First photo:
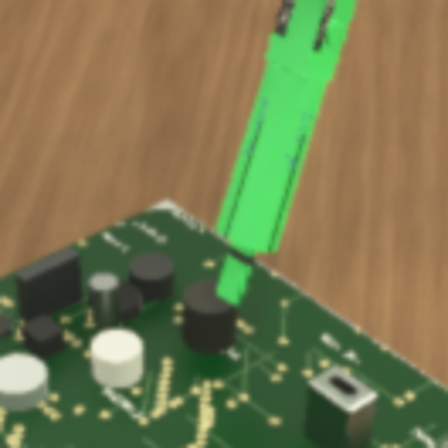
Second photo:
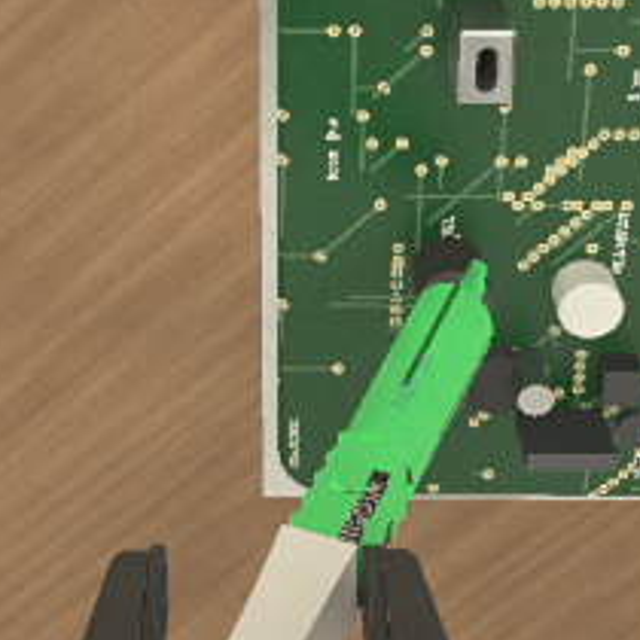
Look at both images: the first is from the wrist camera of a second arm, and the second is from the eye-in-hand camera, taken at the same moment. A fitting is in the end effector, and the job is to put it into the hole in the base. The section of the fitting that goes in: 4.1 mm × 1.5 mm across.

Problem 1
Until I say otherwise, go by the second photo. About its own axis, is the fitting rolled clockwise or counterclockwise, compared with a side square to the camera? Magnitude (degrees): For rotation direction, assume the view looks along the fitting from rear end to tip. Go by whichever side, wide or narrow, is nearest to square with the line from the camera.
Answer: counterclockwise, 20°

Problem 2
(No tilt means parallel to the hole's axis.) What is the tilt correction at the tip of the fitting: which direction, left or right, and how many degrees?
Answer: Left, 22°

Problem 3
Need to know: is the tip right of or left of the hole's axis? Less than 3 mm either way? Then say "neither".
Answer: left

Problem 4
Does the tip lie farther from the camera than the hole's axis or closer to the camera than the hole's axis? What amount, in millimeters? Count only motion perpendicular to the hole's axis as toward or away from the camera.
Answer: farther, 21 mm
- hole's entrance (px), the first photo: [343, 385]
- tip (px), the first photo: [228, 298]
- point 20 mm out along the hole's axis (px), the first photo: [358, 257]
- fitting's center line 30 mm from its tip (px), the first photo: [294, 80]
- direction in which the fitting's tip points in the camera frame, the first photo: [-0.28, 0.84, 0.46]
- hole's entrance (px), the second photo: [486, 70]
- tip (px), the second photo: [478, 276]
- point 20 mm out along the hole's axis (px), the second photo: [516, 165]
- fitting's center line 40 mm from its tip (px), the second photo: [335, 543]
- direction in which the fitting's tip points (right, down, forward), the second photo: [0.39, -0.43, 0.81]
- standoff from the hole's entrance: 1 mm
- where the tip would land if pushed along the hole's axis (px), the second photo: [476, 269]
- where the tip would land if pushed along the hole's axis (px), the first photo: [227, 306]

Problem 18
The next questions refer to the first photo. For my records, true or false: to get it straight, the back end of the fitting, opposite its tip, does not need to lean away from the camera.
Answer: True

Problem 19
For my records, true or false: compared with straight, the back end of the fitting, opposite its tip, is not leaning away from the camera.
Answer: False

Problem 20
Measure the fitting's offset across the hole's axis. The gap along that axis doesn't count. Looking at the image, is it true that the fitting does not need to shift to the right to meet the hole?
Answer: No

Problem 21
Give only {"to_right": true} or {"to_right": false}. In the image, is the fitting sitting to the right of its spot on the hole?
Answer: {"to_right": false}
